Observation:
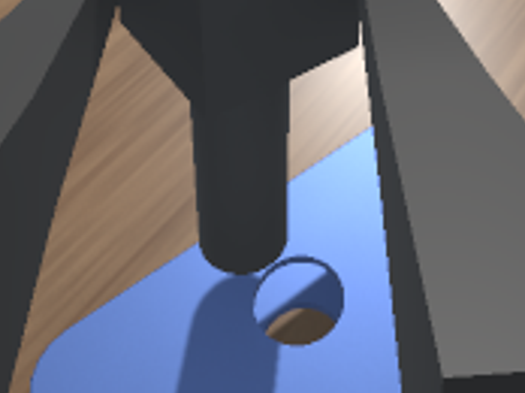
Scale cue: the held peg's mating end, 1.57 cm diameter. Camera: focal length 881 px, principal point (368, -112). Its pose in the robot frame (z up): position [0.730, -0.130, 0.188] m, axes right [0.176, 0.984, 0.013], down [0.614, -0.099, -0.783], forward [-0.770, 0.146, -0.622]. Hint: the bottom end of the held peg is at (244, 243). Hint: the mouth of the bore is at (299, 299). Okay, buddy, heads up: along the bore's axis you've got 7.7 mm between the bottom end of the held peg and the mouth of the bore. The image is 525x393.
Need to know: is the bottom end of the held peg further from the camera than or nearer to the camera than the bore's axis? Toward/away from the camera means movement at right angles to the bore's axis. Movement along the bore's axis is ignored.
Further

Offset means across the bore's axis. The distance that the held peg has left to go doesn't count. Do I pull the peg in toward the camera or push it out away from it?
Pull it in toward the camera, 8 mm.

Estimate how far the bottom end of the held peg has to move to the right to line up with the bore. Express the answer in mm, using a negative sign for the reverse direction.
9

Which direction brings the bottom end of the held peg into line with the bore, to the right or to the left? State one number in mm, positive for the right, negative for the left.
9

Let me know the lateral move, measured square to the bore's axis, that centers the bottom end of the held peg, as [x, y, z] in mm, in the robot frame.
[7.7, 8.7, 0.0]

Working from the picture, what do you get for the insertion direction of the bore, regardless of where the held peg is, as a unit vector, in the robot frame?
[0.00, 0.00, -1.00]

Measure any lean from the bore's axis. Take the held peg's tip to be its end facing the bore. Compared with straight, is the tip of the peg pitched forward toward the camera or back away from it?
The tip is pitched forward toward the camera.

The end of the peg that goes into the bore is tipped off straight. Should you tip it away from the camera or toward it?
away

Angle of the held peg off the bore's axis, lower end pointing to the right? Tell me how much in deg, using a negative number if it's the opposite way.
-3.8

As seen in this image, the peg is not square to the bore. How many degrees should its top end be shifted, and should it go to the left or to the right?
3.8 degrees, to the left

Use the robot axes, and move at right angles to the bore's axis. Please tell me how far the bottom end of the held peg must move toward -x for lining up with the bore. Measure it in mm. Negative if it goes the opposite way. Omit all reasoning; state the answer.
-8

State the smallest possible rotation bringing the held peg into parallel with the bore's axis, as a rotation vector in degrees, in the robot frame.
[4, 9, 0]

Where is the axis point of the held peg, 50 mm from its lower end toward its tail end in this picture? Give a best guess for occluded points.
(237, 20)

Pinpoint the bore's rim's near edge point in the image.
(304, 345)

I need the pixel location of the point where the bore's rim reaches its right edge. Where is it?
(343, 291)

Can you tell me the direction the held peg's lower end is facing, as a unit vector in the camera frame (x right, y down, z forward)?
[-0.05, 0.87, 0.49]

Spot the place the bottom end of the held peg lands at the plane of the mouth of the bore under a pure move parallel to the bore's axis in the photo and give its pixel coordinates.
(247, 266)
